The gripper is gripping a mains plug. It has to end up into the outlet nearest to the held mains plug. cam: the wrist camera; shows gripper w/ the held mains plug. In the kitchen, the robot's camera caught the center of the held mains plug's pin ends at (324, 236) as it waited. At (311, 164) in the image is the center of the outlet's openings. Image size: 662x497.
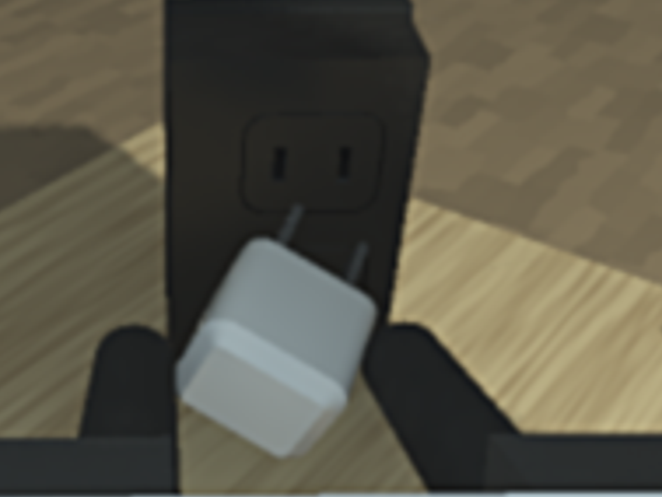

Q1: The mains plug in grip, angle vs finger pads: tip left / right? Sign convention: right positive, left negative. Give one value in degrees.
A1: 20
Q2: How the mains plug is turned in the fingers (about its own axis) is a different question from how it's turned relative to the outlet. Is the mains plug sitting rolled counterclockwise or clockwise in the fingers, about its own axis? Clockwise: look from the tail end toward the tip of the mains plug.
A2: Clockwise
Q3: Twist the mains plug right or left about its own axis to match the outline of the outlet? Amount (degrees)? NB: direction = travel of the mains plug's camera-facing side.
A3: 24° left
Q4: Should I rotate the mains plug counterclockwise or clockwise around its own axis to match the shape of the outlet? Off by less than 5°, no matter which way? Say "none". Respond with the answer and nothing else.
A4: Counterclockwise
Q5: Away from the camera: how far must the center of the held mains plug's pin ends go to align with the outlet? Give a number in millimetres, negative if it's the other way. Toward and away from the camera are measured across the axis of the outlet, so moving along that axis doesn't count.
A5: 2.4
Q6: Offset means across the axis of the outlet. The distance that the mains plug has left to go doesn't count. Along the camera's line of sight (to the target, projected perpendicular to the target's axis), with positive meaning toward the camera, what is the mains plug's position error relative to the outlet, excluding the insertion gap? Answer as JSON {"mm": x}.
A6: {"mm": 2.4}
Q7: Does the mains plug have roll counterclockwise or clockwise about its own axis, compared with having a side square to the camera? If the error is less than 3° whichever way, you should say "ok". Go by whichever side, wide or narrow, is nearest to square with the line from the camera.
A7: Clockwise
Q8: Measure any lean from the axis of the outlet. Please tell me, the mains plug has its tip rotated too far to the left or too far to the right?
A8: Too far to the right.
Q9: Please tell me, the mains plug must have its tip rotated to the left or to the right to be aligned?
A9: To the left.
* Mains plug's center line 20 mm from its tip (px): (294, 303)
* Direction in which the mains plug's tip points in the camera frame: [0.35, -0.62, 0.71]
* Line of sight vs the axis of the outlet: 30°
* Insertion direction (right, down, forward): [0.00, -0.63, 0.78]
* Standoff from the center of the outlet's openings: 29.2 mm
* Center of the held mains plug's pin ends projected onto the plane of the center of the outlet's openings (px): (305, 155)
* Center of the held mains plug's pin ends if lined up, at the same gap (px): (331, 246)
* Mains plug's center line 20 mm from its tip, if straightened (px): (340, 304)
